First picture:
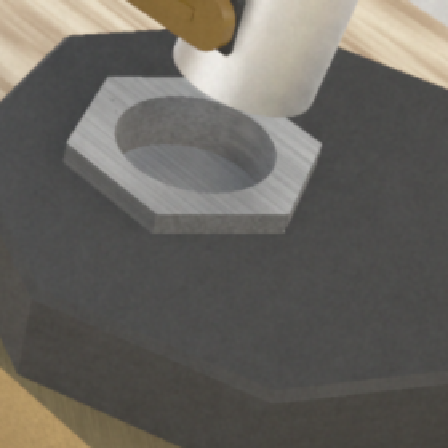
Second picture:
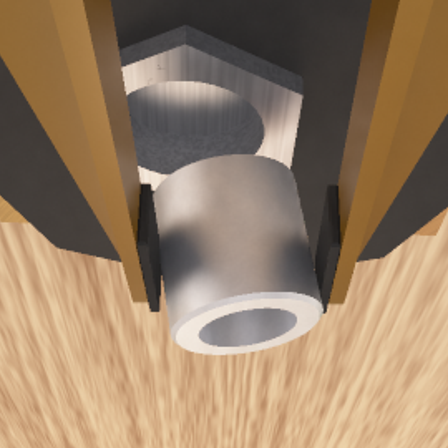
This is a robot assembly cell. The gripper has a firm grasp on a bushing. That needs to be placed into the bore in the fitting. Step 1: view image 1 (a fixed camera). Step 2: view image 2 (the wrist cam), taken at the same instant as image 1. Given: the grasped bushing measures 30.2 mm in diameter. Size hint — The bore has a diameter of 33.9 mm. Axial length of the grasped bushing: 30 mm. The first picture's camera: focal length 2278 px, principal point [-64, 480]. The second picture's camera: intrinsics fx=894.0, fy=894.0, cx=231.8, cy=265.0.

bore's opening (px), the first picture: [195, 143]
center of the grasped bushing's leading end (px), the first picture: [243, 75]
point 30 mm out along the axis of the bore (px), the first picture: [225, 18]
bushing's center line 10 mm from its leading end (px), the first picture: [261, 32]
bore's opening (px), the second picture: [185, 132]
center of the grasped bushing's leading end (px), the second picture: [224, 193]
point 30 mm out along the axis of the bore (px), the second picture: [180, 254]
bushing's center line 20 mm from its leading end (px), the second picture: [239, 280]
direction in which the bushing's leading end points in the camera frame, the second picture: [-0.16, -0.90, 0.42]
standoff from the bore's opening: 14.7 mm
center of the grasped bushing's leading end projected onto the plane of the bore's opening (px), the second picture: [225, 137]
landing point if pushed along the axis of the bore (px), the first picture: [228, 134]
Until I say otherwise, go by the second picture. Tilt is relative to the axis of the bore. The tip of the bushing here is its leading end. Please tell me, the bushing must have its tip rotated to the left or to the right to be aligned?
To the right.
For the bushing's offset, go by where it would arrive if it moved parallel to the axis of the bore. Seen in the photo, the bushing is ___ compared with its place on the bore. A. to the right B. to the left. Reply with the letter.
A
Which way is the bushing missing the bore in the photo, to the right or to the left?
It's missing it to the right.
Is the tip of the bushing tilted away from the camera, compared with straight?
No
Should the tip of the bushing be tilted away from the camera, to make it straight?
Yes
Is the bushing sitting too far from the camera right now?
Yes
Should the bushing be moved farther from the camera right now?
No
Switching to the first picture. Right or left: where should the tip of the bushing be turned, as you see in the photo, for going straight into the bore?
right
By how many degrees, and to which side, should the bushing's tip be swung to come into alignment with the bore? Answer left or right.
9 degrees, right
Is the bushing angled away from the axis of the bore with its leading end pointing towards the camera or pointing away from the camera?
towards
